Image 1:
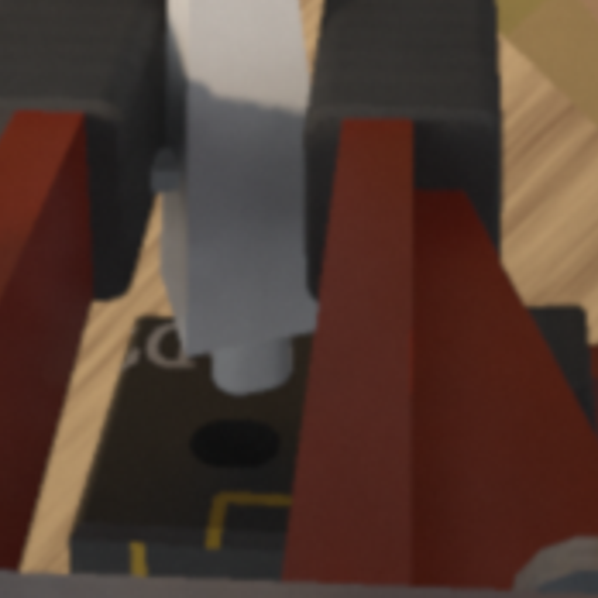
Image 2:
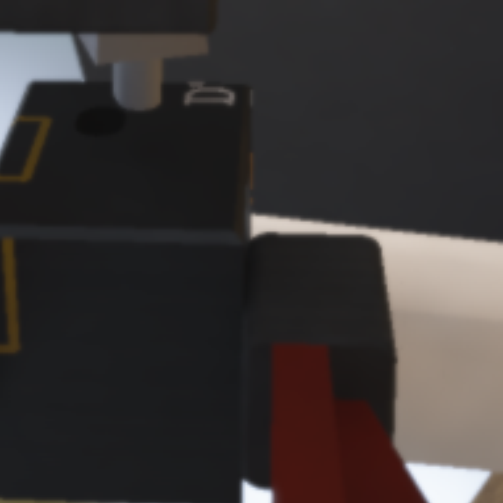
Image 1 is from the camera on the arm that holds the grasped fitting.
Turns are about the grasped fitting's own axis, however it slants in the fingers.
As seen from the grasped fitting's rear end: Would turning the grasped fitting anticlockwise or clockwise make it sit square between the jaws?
clockwise
